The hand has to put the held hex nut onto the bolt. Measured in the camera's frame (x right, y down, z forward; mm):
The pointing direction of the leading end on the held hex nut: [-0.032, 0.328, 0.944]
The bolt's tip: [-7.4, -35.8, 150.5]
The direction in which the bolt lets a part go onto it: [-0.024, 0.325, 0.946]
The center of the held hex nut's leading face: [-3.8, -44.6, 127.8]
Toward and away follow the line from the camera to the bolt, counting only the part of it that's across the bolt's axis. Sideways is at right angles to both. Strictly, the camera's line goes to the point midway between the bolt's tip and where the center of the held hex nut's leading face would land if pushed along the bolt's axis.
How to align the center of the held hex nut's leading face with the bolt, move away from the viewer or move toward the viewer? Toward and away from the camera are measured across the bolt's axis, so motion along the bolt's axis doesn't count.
Toward
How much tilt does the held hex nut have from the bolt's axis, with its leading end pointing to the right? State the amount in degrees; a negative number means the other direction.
0
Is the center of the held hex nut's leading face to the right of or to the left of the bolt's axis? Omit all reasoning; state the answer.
Right
